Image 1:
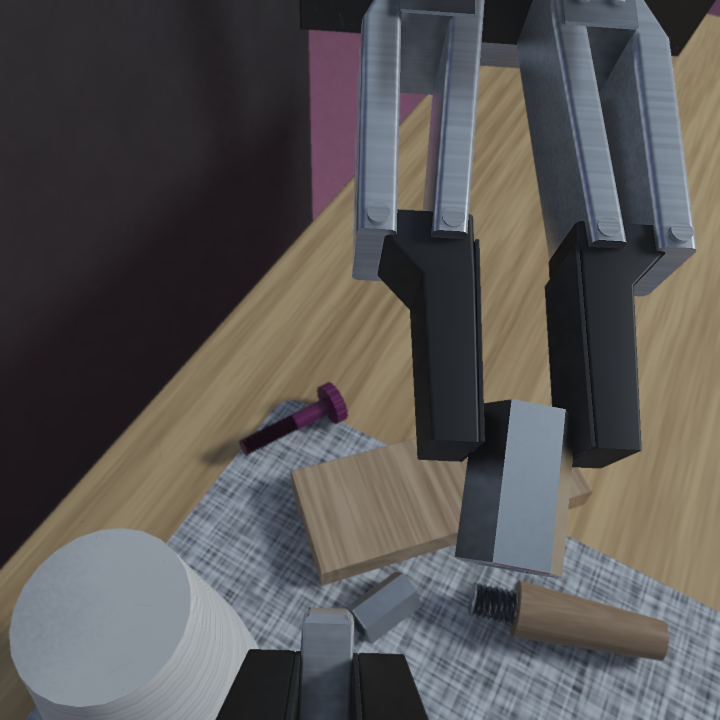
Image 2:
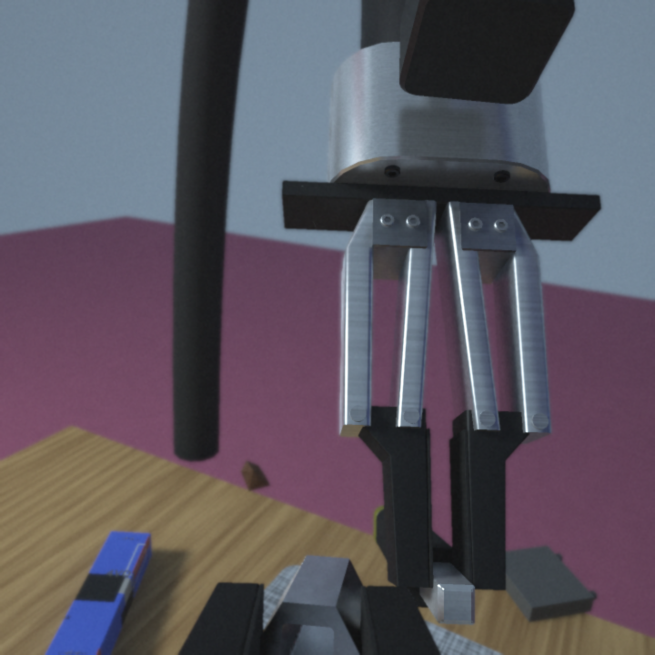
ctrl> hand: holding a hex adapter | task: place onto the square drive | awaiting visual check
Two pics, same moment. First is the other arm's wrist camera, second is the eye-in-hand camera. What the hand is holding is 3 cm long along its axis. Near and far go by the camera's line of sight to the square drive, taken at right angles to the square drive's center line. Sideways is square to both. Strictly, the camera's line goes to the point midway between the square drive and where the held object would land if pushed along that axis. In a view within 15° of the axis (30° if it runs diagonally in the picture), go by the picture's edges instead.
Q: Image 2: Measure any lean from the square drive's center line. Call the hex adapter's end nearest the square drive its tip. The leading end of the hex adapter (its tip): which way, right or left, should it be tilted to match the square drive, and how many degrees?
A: Left, 10.0°

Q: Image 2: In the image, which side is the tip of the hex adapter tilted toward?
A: Right

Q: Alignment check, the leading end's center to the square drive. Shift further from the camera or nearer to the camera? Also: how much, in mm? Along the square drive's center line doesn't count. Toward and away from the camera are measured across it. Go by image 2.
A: further, 19 mm

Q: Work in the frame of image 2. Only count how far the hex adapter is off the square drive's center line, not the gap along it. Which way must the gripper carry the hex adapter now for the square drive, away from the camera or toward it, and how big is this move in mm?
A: Away from the camera, 19 mm.

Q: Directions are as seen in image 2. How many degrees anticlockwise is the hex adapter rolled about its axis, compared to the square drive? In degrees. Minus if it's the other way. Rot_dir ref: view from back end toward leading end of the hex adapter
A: 0.0
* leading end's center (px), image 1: [508, 568]
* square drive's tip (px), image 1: [328, 611]
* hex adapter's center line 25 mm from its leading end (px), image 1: [522, 438]
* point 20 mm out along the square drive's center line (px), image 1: [333, 502]
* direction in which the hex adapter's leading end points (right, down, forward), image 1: [-0.18, 0.94, -0.29]
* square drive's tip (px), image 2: [457, 605]
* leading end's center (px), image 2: [326, 594]
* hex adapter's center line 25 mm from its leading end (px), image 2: [310, 640]
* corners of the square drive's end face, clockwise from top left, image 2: [441, 588], [473, 589], [473, 623], [441, 621]
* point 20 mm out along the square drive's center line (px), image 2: [478, 632]
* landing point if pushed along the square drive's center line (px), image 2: [326, 584]
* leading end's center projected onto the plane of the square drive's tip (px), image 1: [508, 621]

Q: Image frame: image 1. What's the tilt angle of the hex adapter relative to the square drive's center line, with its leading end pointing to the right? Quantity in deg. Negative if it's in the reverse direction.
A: -7.6
